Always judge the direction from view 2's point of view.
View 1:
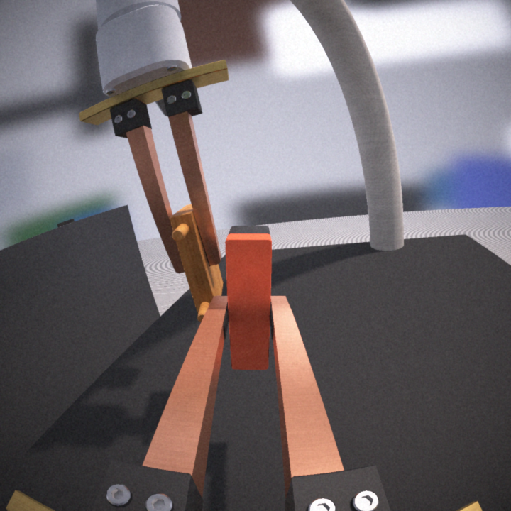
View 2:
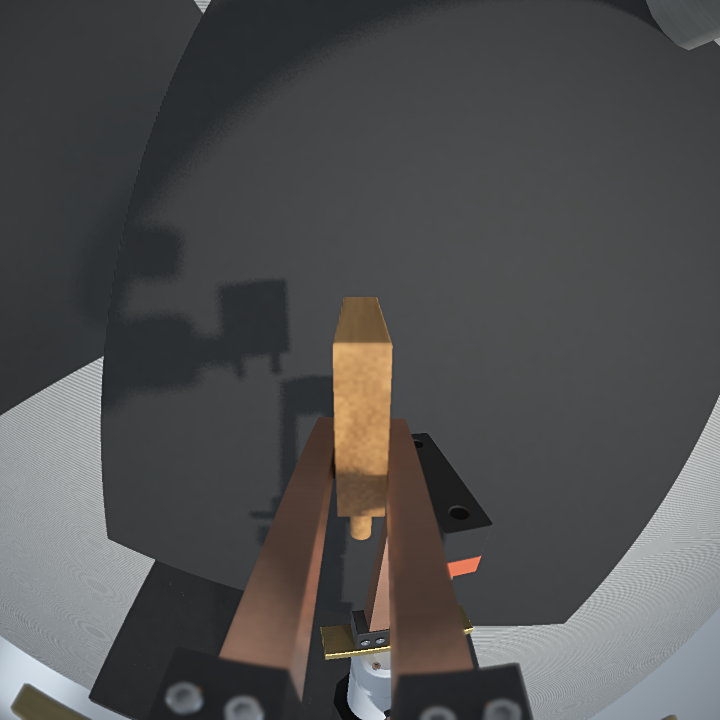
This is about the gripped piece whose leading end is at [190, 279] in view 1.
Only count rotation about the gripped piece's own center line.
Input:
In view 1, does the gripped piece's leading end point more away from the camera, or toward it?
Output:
toward
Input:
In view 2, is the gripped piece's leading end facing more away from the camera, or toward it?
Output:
away
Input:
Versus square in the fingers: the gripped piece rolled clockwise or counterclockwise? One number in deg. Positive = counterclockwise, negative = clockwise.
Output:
2.3
